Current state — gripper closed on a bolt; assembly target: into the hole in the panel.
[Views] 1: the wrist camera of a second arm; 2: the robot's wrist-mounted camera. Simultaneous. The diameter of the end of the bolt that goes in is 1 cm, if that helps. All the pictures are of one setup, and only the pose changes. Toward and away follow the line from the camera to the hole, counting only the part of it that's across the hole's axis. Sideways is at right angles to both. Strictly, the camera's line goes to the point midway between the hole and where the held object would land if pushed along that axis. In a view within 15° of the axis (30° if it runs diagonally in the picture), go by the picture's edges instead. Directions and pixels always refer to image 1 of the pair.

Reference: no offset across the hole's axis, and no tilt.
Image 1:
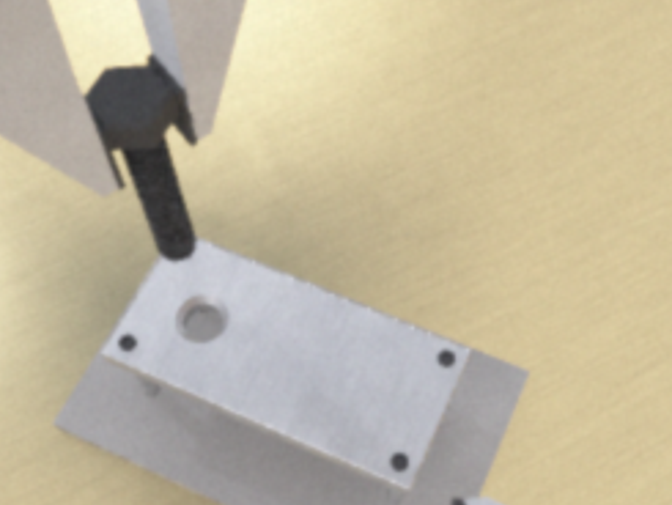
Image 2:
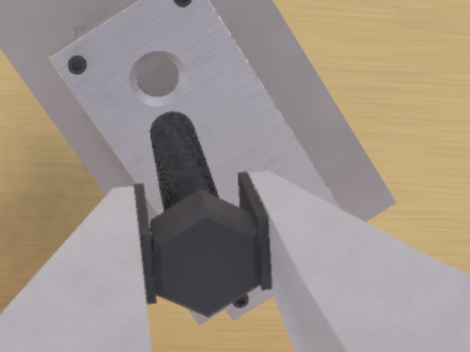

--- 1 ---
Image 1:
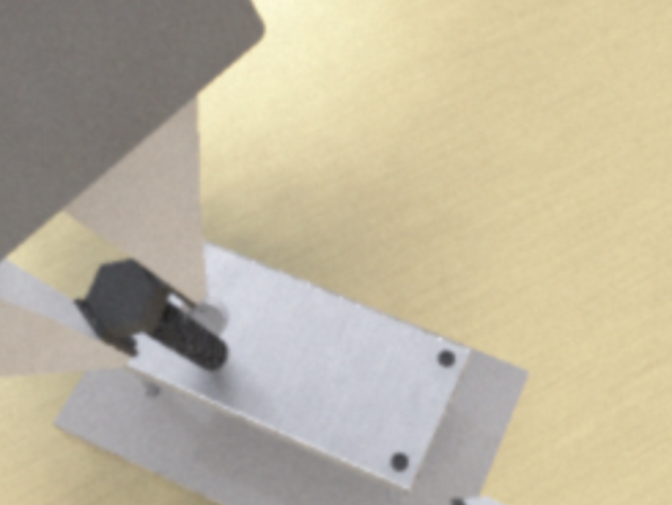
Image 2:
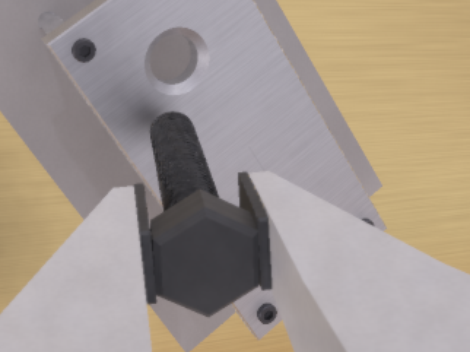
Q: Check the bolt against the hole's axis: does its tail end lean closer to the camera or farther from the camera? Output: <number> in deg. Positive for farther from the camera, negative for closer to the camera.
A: -5.0
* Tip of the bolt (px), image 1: [212, 354]
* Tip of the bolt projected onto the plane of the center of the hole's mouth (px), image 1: [215, 362]

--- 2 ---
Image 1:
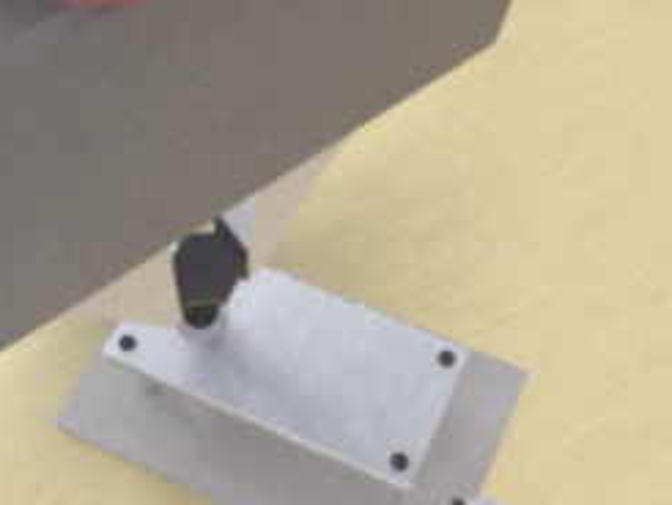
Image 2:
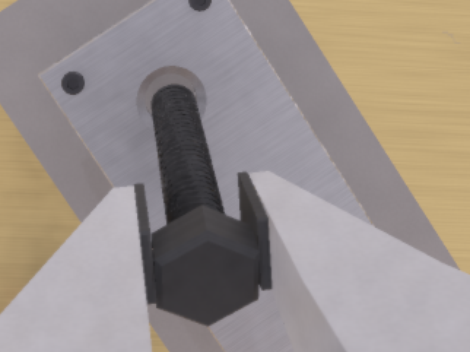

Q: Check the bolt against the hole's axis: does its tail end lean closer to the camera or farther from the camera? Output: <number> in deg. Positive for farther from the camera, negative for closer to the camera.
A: -18.3
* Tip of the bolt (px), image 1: [200, 312]
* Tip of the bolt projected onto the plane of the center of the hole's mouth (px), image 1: [202, 318]

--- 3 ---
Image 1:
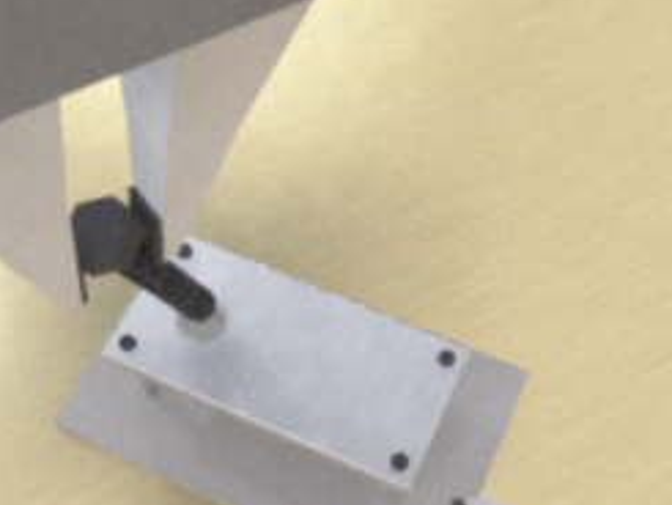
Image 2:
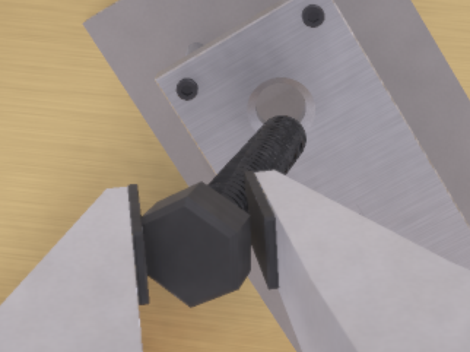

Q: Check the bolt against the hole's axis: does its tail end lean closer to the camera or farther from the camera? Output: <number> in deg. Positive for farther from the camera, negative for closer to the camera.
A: -3.5
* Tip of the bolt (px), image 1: [200, 305]
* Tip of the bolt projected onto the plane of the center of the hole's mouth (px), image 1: [206, 323]

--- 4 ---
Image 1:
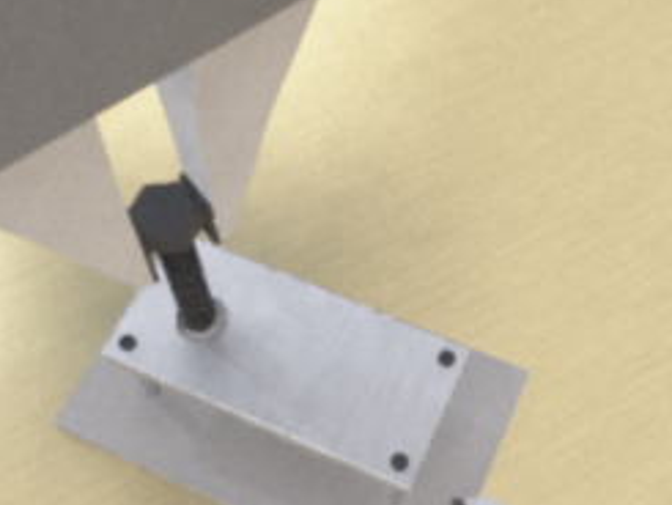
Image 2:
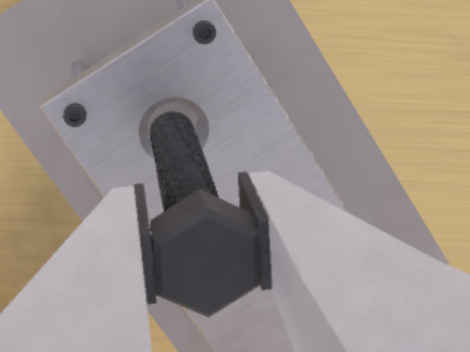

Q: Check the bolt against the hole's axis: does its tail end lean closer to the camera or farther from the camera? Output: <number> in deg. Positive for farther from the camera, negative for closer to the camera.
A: 0.0
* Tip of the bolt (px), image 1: [199, 317]
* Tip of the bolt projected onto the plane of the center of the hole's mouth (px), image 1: [200, 319]

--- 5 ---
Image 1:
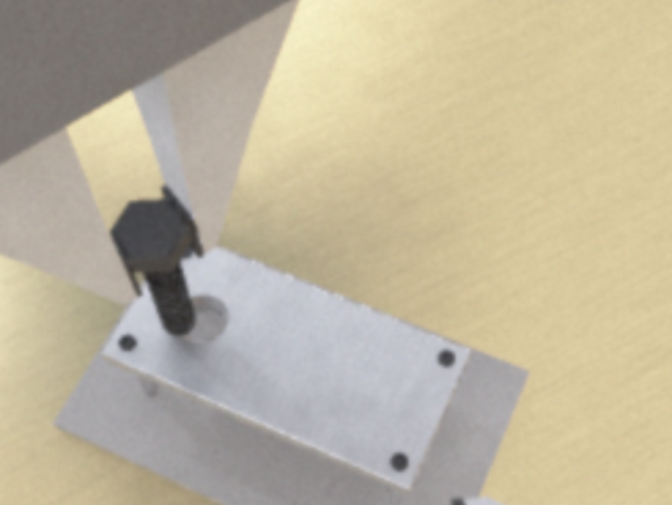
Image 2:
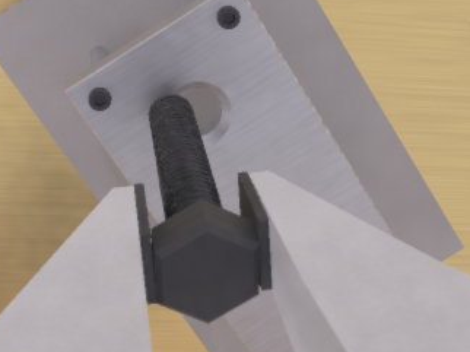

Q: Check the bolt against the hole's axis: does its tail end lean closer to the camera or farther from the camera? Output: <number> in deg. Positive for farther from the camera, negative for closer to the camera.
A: -5.1
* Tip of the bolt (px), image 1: [179, 321]
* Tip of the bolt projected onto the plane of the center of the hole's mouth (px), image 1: [180, 325]
